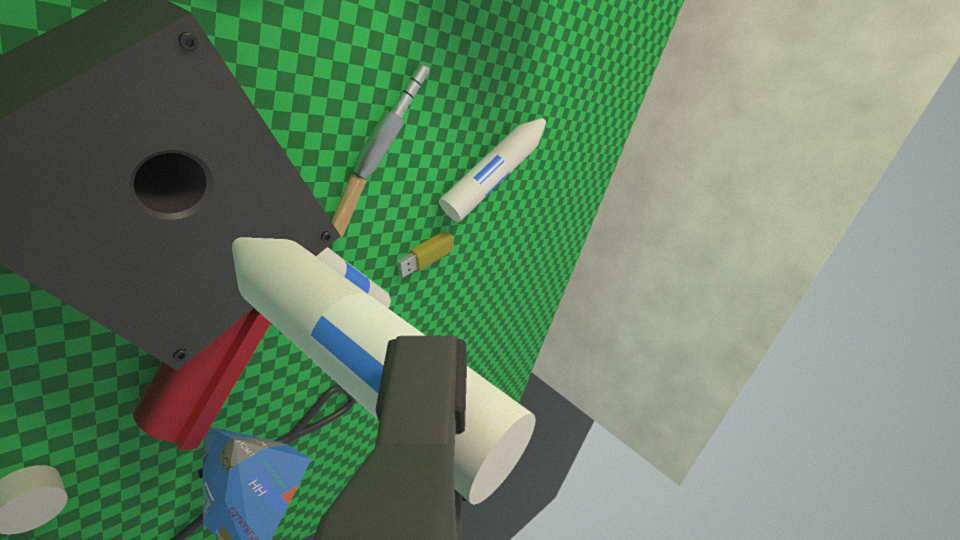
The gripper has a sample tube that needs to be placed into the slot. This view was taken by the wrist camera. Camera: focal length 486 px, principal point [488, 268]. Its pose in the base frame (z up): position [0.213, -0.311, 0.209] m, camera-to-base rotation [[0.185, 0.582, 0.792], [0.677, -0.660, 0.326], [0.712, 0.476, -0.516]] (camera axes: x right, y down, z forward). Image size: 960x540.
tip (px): [240, 245]
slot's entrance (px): [173, 185]
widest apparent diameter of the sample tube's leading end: 18 px
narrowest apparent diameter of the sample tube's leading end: 14 px
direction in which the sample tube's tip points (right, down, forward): [-0.76, -0.44, 0.48]
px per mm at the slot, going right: 3.5
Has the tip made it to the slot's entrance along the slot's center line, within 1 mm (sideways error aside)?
no
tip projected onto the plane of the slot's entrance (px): [184, 189]
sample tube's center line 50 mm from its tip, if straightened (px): [338, 343]
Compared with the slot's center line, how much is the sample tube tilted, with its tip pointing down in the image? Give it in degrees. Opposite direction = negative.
0.1
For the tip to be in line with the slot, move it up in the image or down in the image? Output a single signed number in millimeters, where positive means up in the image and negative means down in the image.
2.3
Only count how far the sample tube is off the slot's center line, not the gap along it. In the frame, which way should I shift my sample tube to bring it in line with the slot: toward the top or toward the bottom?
top
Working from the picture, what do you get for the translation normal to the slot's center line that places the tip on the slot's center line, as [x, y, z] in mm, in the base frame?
[-2.8, -1.7, 0.0]
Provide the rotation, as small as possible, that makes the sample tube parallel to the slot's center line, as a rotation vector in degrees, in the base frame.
[4, -1, 0]
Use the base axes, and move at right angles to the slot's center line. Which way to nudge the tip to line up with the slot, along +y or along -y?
-y
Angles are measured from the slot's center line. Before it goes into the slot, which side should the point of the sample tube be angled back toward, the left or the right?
It should be angled back toward the right.
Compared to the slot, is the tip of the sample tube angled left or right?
Left.
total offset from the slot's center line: 3.3 mm
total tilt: 4.0°
